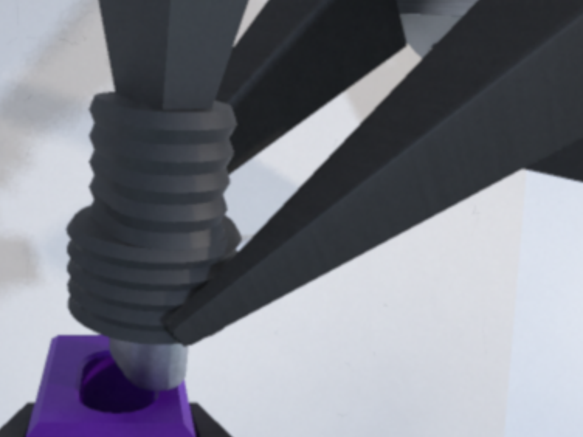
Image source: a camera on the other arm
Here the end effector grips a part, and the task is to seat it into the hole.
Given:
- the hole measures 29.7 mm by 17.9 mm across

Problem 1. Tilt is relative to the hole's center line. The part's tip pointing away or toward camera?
away

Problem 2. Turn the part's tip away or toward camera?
toward

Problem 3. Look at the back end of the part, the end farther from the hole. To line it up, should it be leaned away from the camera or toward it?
Away

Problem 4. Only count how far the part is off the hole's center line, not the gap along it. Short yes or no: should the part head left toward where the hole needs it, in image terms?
Yes

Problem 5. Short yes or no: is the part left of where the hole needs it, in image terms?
No

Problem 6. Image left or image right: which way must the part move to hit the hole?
Image left

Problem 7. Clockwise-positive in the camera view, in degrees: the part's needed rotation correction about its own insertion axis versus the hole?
20.5°

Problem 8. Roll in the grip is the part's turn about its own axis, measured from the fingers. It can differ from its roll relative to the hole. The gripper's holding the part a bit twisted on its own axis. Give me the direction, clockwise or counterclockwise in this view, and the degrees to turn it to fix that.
Counterclockwise, 5.0°

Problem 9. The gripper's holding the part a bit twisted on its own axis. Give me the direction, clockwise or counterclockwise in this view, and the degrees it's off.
Clockwise, 5.0°

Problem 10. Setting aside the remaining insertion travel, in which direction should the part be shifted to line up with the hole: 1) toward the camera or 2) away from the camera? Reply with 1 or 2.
1

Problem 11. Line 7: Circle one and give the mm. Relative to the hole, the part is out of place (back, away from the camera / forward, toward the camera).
Back, away from the camera, 2.0 mm
